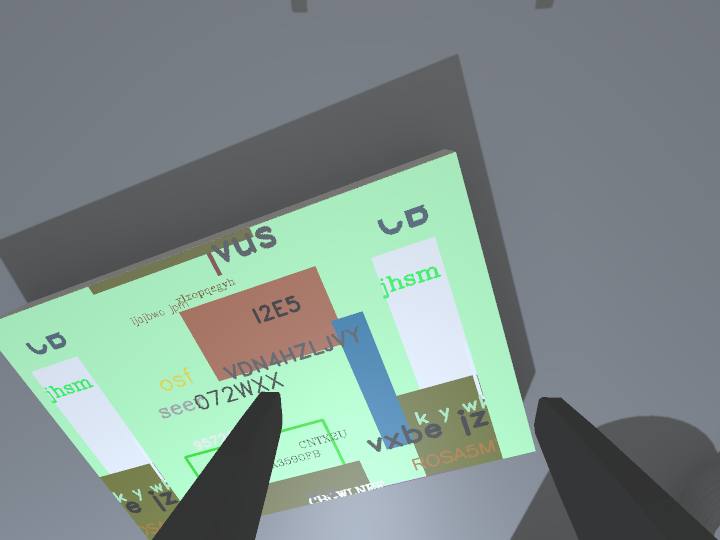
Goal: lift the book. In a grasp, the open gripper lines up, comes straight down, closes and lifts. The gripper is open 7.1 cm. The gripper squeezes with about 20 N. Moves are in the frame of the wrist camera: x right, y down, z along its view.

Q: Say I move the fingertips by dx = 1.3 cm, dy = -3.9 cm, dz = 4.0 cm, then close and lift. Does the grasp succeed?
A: No
